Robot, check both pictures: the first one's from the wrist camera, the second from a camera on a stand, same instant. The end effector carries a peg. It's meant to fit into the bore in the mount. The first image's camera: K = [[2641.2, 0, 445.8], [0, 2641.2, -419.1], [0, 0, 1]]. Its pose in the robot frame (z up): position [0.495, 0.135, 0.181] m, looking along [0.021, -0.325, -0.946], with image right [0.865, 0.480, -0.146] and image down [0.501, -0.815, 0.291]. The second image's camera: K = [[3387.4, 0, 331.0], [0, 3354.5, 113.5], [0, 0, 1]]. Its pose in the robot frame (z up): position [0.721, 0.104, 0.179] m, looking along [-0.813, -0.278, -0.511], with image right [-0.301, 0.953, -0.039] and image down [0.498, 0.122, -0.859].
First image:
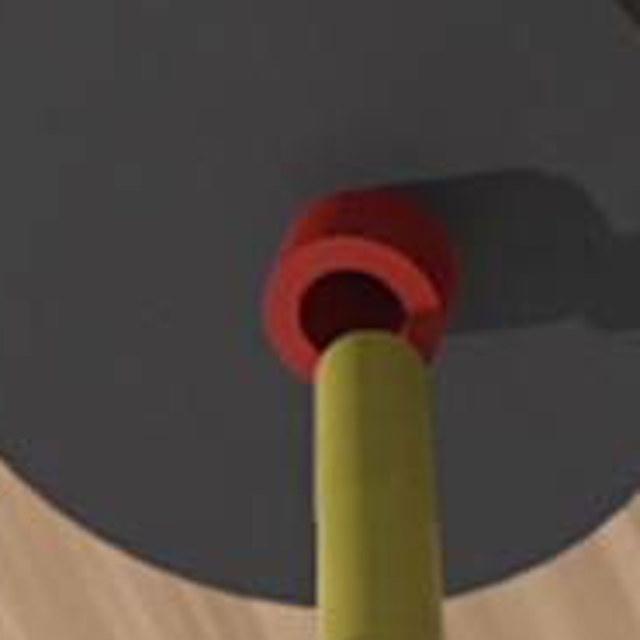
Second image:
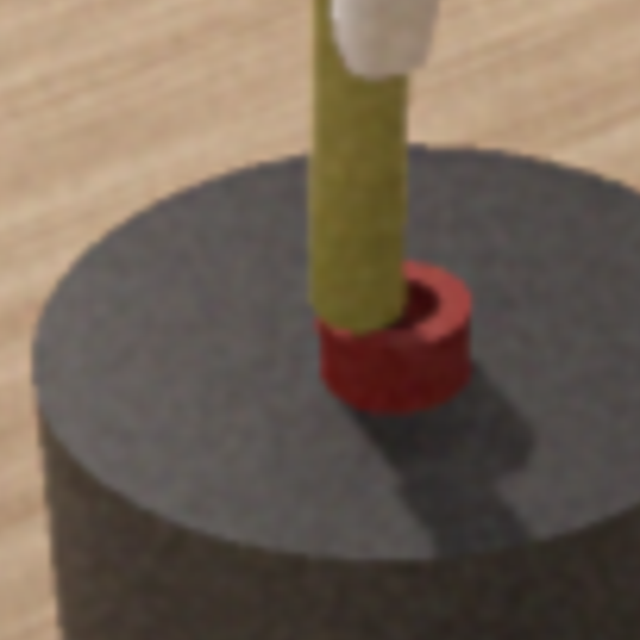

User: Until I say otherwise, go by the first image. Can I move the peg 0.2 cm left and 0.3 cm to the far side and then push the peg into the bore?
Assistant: No. That move goes the wrong way. Swing the peg's back end 11 deg left and 3 deg to the far side, pivoting on its tip. Move the peg 0.2 cm left and 0.3 cm to the near side. Then push it straight in.
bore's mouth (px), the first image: (352, 318)
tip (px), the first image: (371, 379)
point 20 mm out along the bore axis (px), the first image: (289, 511)
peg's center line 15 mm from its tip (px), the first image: (377, 527)
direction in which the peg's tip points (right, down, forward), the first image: [-0.05, -0.29, 0.96]
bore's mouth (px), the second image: (393, 303)
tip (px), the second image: (357, 298)
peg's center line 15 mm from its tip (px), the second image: (359, 153)
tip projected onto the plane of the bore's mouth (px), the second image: (358, 320)
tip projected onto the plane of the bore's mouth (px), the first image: (376, 361)
